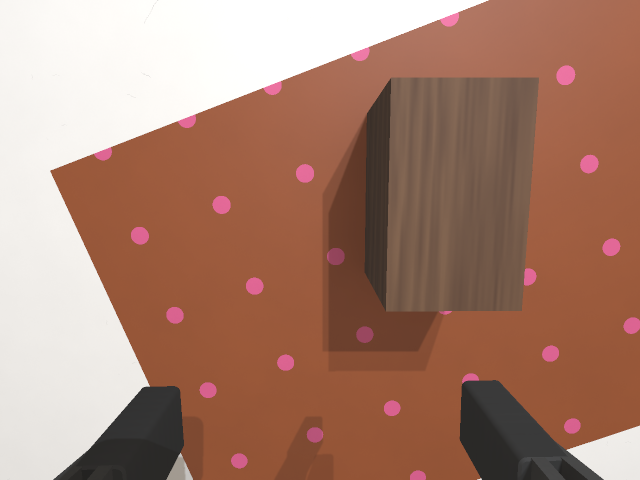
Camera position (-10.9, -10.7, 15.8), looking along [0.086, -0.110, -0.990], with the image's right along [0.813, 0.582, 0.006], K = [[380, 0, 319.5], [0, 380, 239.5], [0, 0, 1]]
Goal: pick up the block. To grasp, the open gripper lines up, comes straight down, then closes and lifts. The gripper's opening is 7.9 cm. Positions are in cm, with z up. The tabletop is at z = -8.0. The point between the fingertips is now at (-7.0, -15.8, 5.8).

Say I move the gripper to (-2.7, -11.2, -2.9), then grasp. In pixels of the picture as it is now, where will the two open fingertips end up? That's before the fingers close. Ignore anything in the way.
(364, 290) and (519, 288)

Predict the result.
It's held firmly, and lifts cleanly.

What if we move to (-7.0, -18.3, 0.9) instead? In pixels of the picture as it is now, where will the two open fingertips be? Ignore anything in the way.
(192, 391) and (381, 387)

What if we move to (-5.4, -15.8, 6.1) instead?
(226, 454) and (508, 449)

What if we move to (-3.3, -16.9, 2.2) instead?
(281, 435) and (484, 431)

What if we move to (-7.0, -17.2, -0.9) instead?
(217, 352) and (388, 349)

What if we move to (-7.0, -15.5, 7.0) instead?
(172, 436) and (487, 430)

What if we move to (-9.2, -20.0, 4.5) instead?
(72, 454) and (314, 449)

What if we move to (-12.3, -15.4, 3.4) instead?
(81, 281) and (318, 277)

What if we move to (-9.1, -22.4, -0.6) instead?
(115, 417) and (286, 414)
